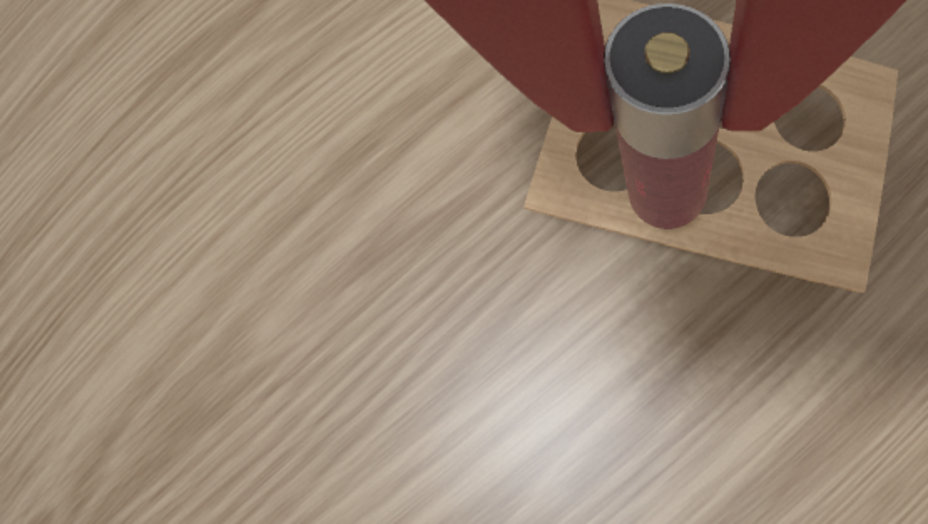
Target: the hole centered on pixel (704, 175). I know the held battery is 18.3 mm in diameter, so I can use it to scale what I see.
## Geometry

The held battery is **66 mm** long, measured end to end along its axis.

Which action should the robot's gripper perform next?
Swing the held battery's back end 3 degrees right, pivoting on its leading end. Move the held battery 8 mm right and 8 mm farther from the camera. Then push it straight in.

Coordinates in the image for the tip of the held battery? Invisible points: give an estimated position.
(667, 191)

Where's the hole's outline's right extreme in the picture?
(743, 185)

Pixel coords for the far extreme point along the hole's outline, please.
(713, 139)

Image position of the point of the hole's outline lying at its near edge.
(695, 213)

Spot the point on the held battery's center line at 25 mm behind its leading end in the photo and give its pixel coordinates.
(667, 153)

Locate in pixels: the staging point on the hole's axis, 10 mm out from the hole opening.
(709, 163)

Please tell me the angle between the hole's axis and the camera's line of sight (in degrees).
18

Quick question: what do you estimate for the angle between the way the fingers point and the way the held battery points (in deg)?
0

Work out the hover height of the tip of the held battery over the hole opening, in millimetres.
7

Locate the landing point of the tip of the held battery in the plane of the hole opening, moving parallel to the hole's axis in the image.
(666, 198)

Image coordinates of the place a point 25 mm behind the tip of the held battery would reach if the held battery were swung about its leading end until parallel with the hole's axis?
(673, 157)
